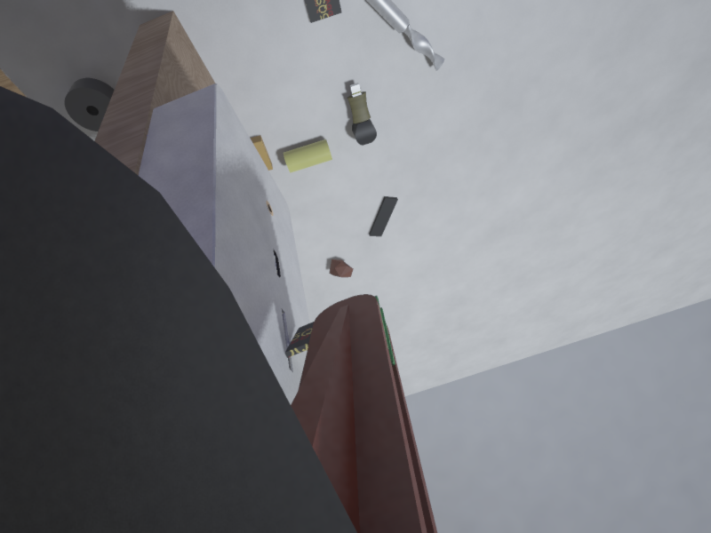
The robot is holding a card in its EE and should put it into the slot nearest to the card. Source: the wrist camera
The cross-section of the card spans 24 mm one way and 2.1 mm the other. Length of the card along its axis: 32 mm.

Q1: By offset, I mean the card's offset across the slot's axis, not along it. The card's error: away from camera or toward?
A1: Away from the camera.
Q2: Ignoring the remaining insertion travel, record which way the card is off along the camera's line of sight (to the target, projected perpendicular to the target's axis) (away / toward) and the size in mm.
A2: Away, 3.5 mm
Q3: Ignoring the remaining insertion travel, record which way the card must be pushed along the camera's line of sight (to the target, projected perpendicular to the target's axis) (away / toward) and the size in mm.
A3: Toward, 3.5 mm
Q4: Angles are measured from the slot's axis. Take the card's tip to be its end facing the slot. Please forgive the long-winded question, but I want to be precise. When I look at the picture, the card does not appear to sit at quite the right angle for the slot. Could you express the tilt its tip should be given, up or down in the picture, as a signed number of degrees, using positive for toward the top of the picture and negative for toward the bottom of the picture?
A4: +2°
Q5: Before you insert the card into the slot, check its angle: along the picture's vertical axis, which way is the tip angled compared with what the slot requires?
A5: Down
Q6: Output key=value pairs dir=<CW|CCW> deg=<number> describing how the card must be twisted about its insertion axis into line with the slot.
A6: dir=CCW deg=41
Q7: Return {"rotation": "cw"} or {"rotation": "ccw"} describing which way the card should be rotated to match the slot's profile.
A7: {"rotation": "ccw"}
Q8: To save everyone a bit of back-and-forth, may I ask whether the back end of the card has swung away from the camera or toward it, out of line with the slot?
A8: Toward
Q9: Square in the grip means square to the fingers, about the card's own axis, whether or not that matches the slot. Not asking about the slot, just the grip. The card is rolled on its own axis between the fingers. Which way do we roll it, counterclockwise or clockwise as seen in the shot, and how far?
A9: Counterclockwise, 6°
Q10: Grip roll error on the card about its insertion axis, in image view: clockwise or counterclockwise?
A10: clockwise
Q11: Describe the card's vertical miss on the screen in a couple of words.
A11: Too far down
